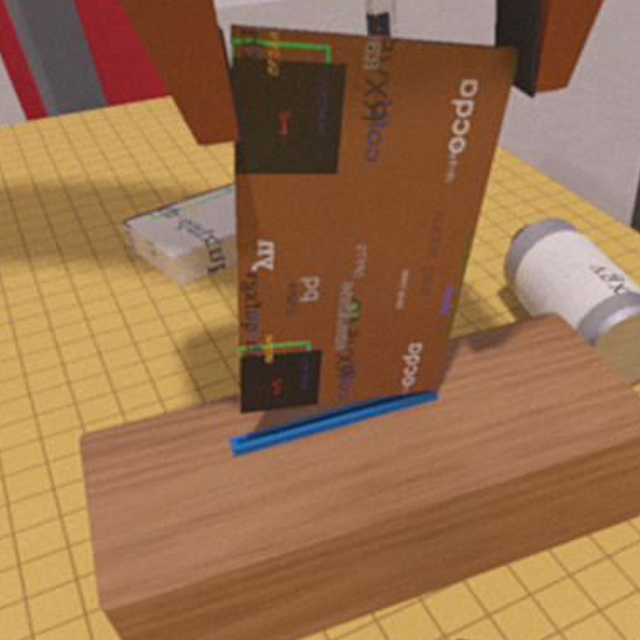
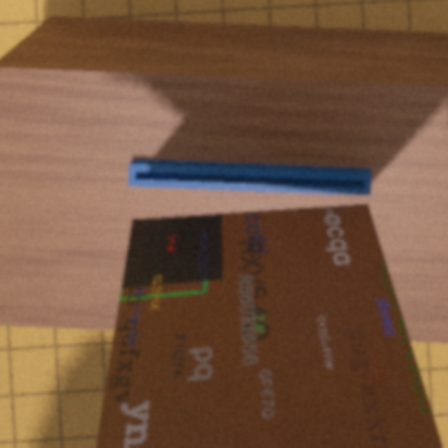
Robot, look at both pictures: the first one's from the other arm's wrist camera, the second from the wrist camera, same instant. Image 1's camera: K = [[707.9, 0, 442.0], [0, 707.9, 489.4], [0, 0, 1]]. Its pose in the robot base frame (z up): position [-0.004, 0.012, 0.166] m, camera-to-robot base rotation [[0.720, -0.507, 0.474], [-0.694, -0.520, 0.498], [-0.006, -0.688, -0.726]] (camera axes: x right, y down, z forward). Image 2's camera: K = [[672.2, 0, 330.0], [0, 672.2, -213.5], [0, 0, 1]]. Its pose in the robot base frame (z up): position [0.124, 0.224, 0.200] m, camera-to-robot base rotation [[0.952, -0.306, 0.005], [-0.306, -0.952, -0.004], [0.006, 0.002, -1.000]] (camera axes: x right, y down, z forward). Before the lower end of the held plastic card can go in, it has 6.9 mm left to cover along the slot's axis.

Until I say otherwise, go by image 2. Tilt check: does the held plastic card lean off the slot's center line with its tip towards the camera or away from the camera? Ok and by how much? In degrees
5 degrees towards
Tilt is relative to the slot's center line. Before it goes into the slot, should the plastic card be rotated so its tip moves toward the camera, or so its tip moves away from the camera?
It should be rotated so its tip moves away from the camera.
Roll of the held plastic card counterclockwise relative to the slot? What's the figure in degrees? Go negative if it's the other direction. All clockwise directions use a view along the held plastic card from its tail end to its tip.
-1
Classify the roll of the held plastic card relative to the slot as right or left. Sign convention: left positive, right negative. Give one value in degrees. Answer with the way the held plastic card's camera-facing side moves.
-1
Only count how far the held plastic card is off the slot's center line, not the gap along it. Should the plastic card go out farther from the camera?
No
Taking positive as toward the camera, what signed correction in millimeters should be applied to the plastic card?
+3.0 mm
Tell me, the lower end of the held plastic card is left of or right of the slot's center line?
right
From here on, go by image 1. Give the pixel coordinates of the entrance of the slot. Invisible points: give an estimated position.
x=336, y=414
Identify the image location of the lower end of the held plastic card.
x=343, y=400
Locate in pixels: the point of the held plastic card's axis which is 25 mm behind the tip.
x=353, y=322
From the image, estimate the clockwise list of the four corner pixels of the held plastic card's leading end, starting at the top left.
x=245, y=411, x=431, y=388, x=432, y=390, x=246, y=414
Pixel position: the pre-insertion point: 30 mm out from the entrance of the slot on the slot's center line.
x=322, y=320
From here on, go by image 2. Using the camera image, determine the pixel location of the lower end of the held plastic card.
x=253, y=212
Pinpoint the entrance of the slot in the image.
x=250, y=180
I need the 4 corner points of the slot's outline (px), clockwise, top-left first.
x=137, y=171, x=363, y=180, x=362, y=188, x=136, y=179
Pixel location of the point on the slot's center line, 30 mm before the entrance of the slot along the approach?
x=232, y=270
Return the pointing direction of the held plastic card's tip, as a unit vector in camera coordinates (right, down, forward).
[-0.17, -0.12, 0.98]
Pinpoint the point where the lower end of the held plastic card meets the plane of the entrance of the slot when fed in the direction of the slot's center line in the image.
x=256, y=193
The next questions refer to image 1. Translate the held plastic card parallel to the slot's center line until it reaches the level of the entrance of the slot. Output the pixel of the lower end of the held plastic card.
x=346, y=420
